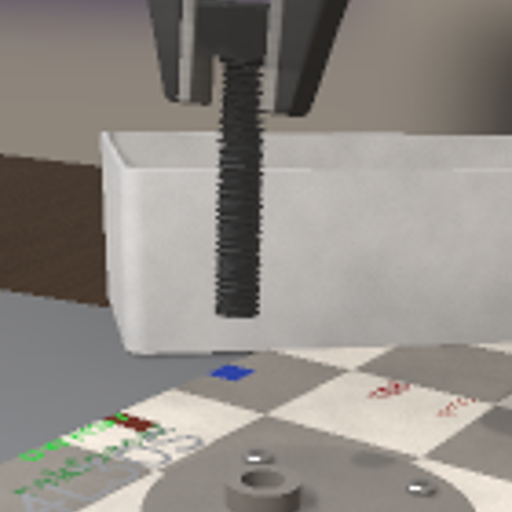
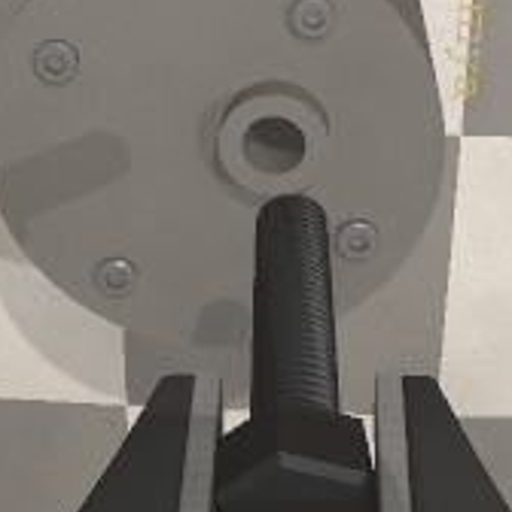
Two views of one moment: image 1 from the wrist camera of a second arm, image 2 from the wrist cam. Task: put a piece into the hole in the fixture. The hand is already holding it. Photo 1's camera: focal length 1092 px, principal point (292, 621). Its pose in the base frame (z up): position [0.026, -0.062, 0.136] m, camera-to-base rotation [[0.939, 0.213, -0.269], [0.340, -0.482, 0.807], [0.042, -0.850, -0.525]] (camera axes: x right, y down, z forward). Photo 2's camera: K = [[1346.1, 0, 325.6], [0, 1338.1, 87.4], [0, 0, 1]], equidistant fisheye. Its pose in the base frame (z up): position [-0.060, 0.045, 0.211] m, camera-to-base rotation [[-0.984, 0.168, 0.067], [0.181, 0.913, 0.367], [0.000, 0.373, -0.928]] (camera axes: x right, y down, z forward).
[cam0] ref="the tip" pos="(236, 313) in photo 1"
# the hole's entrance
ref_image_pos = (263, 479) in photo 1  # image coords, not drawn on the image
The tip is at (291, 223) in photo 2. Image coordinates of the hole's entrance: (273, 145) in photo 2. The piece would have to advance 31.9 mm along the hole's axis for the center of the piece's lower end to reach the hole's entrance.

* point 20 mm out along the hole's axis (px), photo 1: (266, 376)
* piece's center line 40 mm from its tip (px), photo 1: (243, 49)
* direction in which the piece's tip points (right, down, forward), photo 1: [-0.05, 0.88, 0.46]
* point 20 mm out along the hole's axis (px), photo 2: (267, 215)
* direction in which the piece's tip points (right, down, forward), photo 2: [-0.03, -0.43, 0.90]
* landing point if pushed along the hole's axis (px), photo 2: (297, 108)
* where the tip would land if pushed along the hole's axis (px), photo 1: (234, 484)
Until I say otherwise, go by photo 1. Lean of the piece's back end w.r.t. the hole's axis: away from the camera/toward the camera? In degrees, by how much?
away, 4.1°
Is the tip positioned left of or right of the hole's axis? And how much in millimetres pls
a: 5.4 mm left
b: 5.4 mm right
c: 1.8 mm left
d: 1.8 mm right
a
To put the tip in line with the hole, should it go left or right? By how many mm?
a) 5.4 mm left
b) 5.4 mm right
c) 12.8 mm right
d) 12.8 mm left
b
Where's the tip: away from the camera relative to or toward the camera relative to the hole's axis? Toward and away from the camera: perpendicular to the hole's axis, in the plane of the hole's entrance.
toward
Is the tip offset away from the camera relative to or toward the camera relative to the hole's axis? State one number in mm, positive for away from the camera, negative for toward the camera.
-2.8
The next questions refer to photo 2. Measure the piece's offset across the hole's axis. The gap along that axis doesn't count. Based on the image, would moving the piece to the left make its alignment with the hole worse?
No
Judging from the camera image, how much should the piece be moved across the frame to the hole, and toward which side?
2.7 mm toward the left
